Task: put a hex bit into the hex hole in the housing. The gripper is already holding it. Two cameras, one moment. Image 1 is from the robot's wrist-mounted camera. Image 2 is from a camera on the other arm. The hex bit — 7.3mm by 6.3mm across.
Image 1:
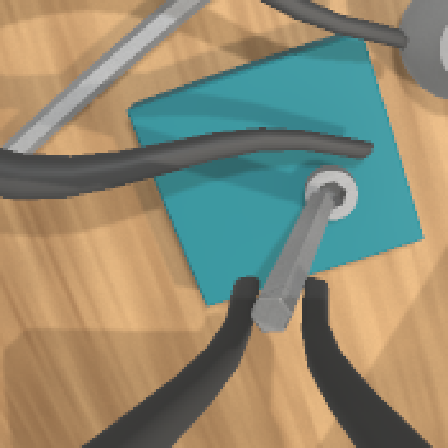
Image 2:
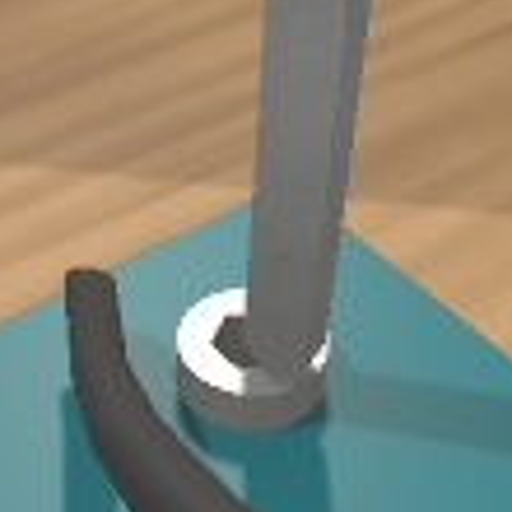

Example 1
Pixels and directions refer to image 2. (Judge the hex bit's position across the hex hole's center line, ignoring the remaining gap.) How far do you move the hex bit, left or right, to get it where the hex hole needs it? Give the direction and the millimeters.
2.7 mm left

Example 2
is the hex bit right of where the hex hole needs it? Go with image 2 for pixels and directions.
yes

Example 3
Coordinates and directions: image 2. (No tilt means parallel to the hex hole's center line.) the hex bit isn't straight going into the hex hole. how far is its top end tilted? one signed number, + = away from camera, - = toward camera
-11°

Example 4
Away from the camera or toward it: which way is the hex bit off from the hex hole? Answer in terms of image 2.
toward

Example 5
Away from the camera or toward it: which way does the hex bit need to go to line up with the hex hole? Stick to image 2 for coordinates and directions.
away

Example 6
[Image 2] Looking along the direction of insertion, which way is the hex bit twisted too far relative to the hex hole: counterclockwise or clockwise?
clockwise

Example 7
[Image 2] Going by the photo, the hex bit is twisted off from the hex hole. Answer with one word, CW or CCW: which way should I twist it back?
CCW

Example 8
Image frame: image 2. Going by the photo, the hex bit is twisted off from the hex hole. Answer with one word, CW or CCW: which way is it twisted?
CW
